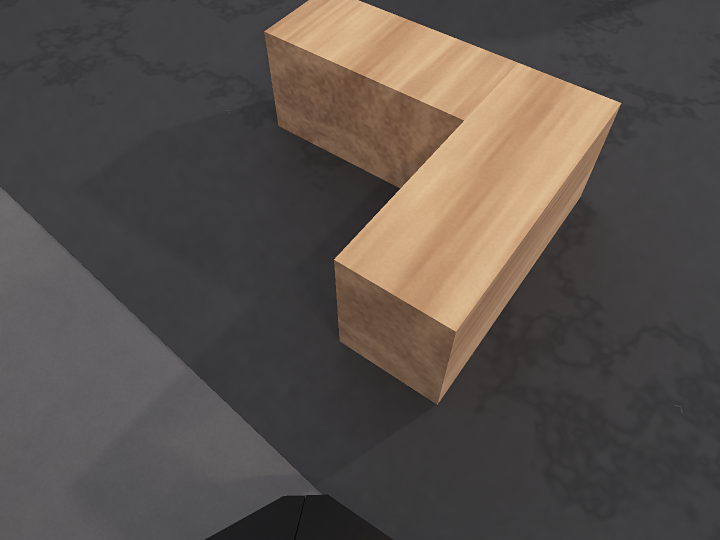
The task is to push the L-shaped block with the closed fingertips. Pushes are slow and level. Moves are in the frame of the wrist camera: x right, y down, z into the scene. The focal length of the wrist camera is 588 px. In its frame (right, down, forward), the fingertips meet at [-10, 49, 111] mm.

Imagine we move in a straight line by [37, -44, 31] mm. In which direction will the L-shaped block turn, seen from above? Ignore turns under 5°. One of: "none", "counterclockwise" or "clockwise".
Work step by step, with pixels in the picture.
The push goes from [307, 531] to [471, 294].
In the picture, it goes mostly up.
The center of mass is at [434, 161]. Projected to the push's height, it's at [431, 178].
The push's line passes right of the center of mass.
Pushing up, right of the center of mass, turns it counterclockwise.
Answer: counterclockwise

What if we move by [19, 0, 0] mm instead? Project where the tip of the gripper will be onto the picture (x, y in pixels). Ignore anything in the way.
[408, 531]

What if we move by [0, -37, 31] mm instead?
[319, 320]
